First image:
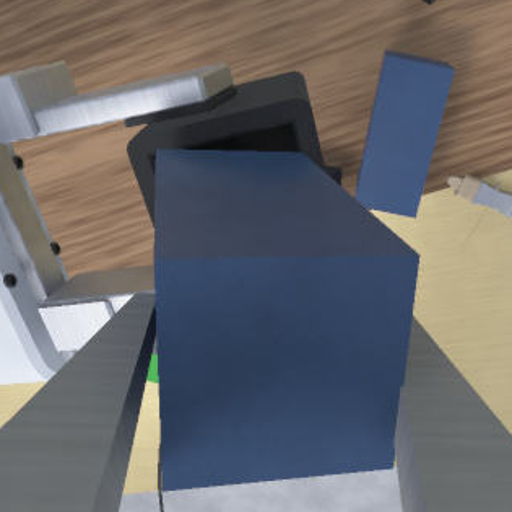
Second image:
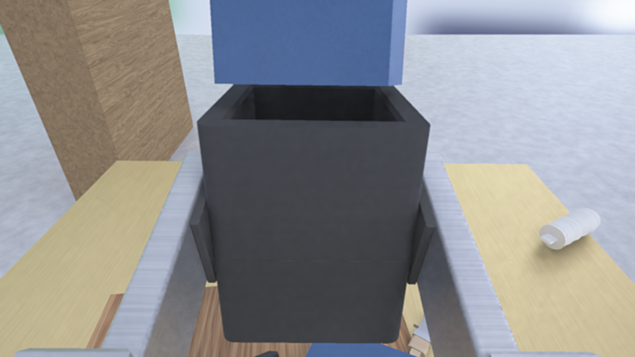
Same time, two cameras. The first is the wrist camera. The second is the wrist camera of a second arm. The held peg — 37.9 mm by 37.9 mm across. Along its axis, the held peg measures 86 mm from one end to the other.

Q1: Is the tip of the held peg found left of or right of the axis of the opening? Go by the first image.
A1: Left

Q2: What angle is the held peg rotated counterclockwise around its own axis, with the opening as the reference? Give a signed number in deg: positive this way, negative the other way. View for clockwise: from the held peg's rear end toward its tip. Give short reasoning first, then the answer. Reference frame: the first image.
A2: Across its tip, its midline runs from [158, 221] to [298, 221]
Matched to the opening, that would run from [162, 241] to [296, 201]
So it's rolled about 17° clockwise
Answer: -17

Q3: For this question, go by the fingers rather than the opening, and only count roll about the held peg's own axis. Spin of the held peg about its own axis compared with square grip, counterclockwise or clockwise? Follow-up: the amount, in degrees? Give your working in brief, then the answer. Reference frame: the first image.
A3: Across its tip, its midline runs from [158, 221] to [298, 221]
Square in the fingers, that would run from [158, 221] to [298, 221]
So it's rolled about 0°
Answer: 0°

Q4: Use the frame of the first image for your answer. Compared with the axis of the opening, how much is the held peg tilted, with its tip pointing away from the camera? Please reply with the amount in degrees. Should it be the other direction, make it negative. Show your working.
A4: Tip at [230, 221]
50 mm back along its center line: [255, 288]
If it were straight, that would be at [211, 301]
The difference has a component of 20.1 px towards the camera
At about 4.49 px/mm, that's 20.1 / 4.49 = 4.5 mm
Its rear end leans asin(4.5 / 50) = 5° that way, so its tip points away from the camera
Answer: 5

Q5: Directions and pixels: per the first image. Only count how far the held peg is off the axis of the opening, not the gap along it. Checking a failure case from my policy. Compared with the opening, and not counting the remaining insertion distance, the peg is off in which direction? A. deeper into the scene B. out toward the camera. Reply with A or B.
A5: A

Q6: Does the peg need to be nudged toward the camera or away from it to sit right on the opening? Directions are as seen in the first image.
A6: Toward it

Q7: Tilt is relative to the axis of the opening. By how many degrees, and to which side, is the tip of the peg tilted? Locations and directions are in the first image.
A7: 9° to the left
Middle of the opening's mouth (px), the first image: [241, 208]
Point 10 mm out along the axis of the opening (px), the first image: [238, 219]
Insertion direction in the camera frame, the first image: [-0.05, -0.43, 0.90]
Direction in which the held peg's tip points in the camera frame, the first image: [-0.23, -0.37, 0.90]
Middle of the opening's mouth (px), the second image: [314, 99]
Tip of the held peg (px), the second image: [320, 84]
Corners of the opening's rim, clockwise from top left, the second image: [253, 83], [375, 85], [400, 120], [227, 118]
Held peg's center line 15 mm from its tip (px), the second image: [321, 21]
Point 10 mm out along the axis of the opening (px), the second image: [314, 60]
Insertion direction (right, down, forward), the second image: [-0.02, 0.90, 0.43]
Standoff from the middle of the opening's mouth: 4.5 mm
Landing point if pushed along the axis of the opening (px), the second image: [320, 102]
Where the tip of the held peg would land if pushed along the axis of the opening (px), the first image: [231, 216]

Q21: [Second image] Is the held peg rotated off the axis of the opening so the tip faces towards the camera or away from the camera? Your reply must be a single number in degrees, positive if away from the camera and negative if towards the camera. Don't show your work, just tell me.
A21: -11
